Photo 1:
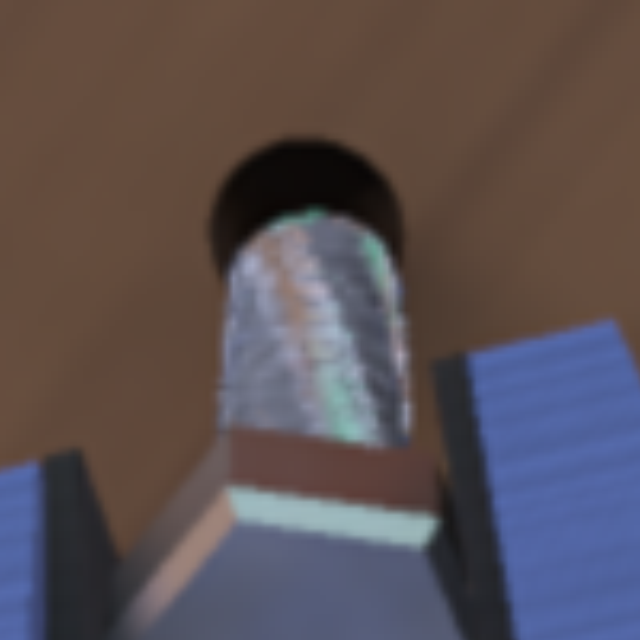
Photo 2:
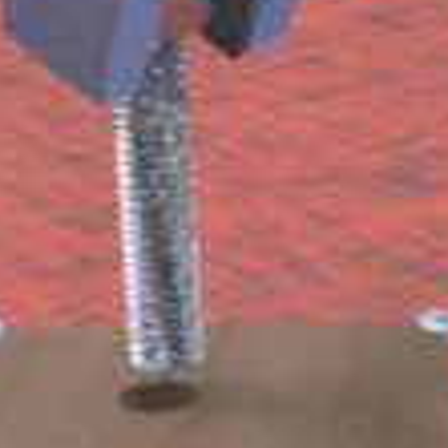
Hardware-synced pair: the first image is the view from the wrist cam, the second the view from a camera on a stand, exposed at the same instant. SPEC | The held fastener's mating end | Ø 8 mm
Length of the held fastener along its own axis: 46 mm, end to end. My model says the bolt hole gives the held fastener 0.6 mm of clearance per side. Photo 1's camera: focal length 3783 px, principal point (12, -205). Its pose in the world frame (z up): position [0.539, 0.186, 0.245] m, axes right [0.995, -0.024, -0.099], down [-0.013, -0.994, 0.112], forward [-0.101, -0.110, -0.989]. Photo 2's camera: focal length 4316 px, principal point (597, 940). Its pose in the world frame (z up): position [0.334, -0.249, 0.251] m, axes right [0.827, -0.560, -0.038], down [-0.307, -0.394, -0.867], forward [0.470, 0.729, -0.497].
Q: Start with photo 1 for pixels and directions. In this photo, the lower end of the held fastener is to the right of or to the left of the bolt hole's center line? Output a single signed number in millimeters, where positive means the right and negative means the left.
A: +0.6
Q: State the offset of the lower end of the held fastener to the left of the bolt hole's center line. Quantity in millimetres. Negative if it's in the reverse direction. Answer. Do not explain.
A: -0.6
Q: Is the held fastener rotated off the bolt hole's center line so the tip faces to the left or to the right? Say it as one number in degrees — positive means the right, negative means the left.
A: -1
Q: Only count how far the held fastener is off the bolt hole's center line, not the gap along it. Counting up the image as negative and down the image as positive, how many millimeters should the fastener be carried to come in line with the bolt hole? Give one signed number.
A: -1.7 mm
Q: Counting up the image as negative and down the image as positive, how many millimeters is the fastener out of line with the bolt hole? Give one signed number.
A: +1.7 mm
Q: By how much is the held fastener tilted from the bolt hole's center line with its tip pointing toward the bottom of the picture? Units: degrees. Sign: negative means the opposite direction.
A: -3
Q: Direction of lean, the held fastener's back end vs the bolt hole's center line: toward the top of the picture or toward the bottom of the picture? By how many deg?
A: 3° down
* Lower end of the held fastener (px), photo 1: (316, 294)
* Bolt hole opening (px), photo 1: (306, 233)
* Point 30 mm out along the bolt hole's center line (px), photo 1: (289, 406)
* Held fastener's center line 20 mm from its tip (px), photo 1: (313, 436)
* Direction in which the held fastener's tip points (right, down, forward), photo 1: [0.08, -0.16, 0.98]
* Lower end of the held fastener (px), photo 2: (166, 358)
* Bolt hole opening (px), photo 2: (158, 396)
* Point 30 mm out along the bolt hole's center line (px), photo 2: (133, 133)
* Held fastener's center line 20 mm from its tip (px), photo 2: (156, 185)
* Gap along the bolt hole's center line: 4.8 mm
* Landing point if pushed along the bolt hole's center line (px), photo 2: (170, 400)
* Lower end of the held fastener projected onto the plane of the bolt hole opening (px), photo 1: (318, 269)
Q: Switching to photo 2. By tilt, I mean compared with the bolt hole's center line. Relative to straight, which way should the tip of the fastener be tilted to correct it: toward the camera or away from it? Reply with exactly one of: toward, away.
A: toward
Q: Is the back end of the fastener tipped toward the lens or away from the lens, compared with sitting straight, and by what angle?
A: Toward the lens, 2°
